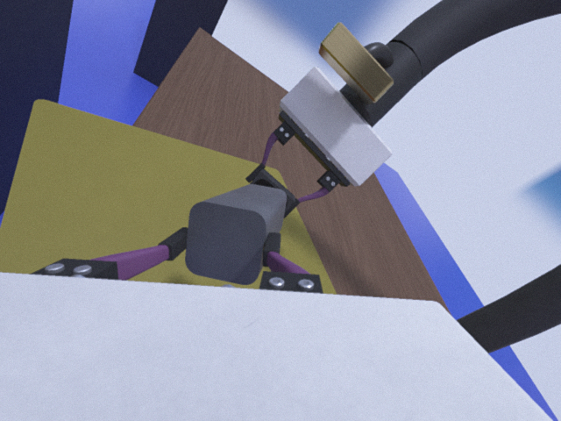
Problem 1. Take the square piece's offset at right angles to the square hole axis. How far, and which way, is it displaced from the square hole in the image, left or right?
5 mm right
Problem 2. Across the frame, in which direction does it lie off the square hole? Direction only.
right
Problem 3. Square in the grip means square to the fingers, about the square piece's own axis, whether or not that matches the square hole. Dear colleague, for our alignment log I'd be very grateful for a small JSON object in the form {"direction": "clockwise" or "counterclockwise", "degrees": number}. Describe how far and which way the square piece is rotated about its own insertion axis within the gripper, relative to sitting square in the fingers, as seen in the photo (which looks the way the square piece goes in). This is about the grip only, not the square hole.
{"direction": "clockwise", "degrees": 7}
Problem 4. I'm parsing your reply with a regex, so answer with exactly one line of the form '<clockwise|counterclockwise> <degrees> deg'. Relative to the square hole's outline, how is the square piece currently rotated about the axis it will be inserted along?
counterclockwise 32 deg
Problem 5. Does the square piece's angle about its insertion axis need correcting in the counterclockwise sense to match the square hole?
No.
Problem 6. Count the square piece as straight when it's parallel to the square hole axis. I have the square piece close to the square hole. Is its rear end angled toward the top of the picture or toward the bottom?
Top
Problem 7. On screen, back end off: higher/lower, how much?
Higher, 2°
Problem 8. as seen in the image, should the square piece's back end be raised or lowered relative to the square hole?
it should be lowered.
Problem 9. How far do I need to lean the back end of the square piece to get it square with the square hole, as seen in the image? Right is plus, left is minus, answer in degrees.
5°
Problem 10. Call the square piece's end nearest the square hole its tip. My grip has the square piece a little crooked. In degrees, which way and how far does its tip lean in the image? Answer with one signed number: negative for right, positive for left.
-5°
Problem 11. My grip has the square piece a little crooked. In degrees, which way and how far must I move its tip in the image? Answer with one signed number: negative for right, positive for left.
5°
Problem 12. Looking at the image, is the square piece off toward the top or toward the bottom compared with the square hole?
It's off toward the top of the image.
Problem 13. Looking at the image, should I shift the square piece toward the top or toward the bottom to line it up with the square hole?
Shift it toward the bottom of the image.
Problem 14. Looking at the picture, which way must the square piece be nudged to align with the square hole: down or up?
Down
